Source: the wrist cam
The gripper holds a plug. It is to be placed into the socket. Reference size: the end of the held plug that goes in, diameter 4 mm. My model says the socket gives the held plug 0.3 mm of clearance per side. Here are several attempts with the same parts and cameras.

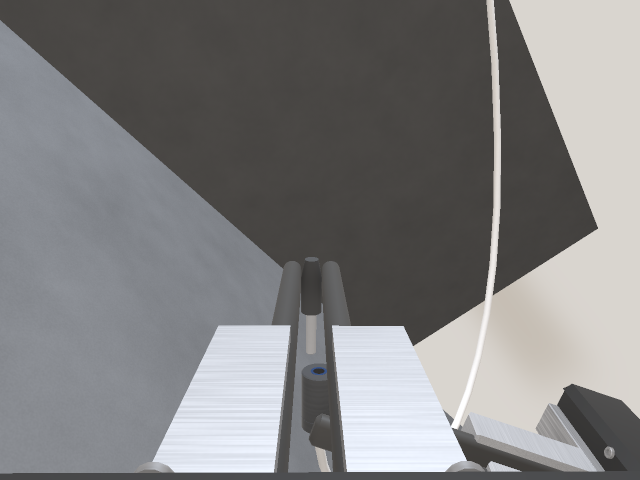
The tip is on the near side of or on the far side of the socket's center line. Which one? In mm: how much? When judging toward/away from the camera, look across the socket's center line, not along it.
0 mm
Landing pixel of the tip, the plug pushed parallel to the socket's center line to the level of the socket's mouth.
[310, 371]
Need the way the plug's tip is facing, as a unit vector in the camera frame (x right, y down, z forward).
[-0.01, 0.96, 0.30]

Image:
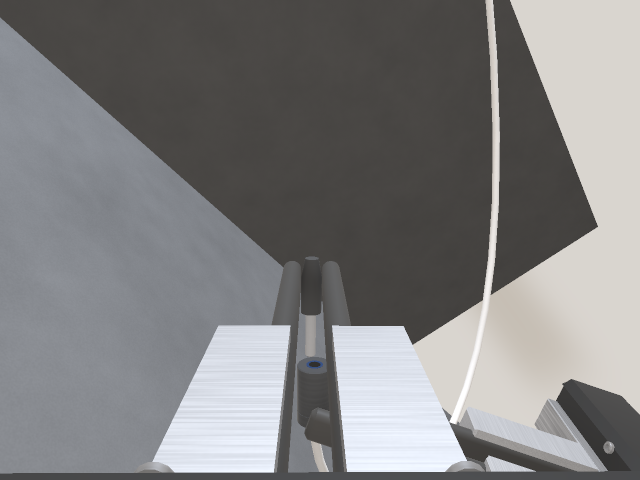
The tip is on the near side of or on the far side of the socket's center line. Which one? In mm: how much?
near side, 1 mm
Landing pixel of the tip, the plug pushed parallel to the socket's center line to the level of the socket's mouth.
[310, 365]
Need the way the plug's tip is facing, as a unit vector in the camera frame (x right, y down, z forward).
[-0.02, 0.98, 0.22]

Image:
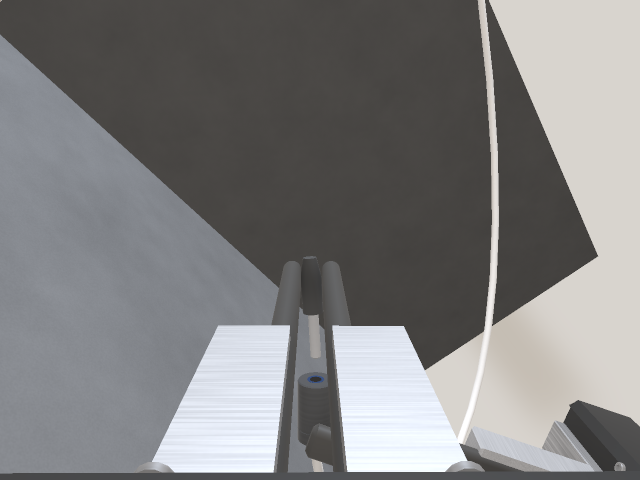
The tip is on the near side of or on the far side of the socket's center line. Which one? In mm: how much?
far side, 1 mm
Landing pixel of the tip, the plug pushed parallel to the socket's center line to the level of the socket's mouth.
[315, 378]
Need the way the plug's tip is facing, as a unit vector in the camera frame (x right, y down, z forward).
[0.06, 0.99, 0.15]

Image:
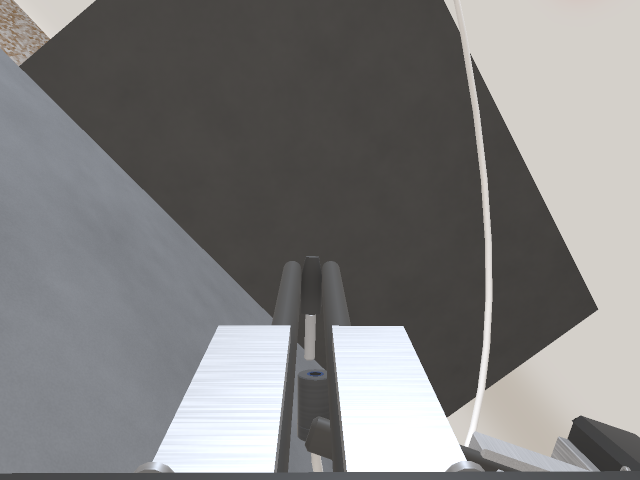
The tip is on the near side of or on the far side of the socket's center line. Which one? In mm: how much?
near side, 5 mm
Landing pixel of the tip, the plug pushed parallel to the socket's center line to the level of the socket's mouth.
[309, 377]
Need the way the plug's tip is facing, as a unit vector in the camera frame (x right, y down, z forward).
[-0.03, 1.00, 0.07]

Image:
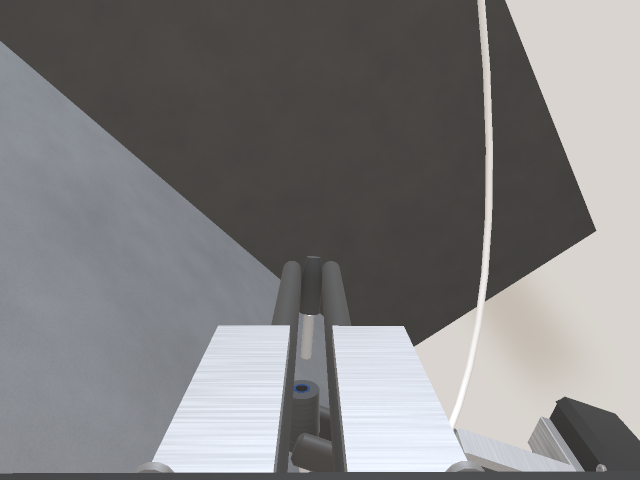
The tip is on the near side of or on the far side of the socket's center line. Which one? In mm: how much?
0 mm
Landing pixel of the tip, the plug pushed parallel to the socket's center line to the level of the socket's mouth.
[305, 388]
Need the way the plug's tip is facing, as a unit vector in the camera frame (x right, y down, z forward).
[-0.08, 0.99, 0.10]
